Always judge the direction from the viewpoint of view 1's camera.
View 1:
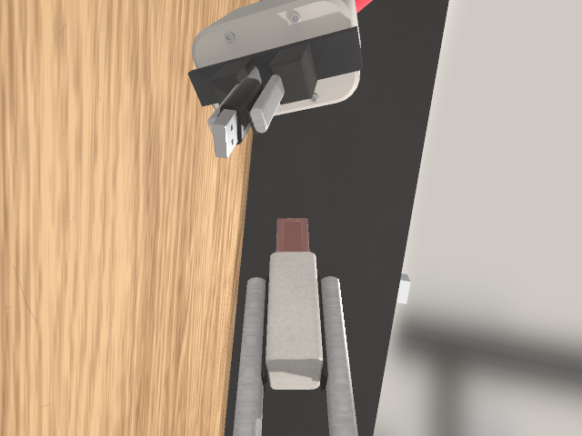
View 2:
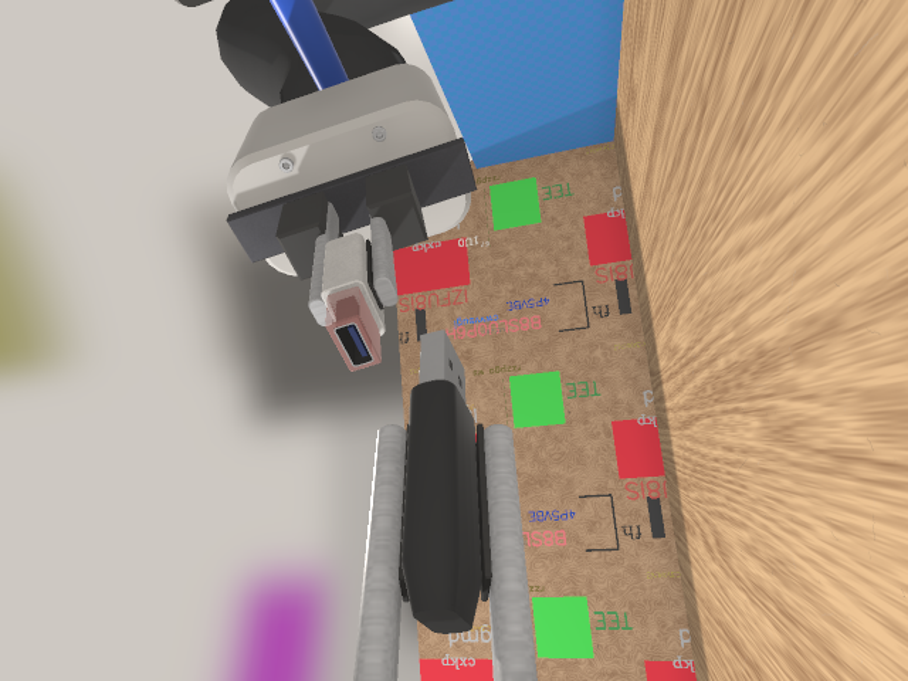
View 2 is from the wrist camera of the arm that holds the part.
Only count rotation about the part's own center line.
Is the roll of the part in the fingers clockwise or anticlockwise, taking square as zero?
Clockwise
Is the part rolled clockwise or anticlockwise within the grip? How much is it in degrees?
19° clockwise
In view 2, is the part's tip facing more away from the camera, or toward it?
Away
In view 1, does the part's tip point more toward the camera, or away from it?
Toward
